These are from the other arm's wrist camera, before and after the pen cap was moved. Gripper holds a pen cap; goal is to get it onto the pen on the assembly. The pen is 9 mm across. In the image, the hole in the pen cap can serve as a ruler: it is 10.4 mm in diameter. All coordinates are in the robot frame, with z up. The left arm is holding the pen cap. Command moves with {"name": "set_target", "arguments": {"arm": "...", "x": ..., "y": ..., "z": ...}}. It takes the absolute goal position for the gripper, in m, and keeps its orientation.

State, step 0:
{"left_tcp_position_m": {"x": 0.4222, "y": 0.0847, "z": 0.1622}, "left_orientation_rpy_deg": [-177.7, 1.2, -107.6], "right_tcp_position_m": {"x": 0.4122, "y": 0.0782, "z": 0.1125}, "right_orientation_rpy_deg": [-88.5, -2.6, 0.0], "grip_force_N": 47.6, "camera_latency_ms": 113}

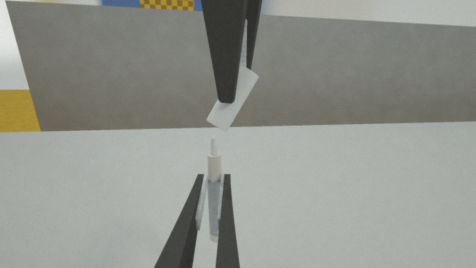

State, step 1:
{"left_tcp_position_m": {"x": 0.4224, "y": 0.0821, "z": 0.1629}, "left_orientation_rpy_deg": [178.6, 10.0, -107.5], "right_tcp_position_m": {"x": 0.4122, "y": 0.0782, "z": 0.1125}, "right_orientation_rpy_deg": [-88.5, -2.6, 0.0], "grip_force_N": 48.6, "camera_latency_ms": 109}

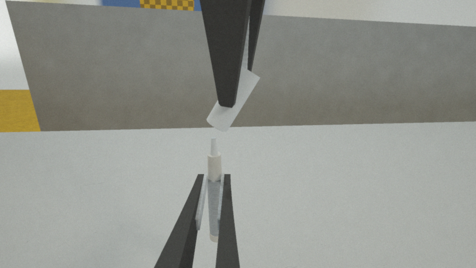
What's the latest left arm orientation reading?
[178.6, 10.0, -107.5]
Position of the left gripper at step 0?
{"x": 0.4222, "y": 0.0847, "z": 0.1622}
